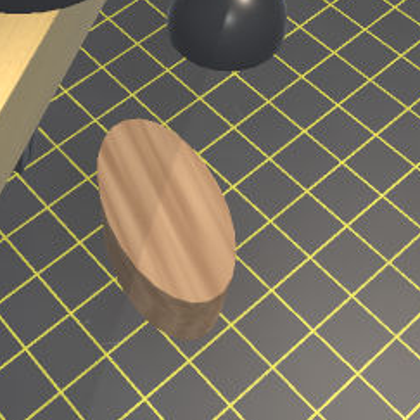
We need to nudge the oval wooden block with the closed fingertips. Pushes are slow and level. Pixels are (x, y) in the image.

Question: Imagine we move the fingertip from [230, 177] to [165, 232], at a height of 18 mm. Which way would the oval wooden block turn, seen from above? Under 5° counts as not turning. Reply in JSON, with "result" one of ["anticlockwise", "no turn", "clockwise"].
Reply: {"result": "no turn"}
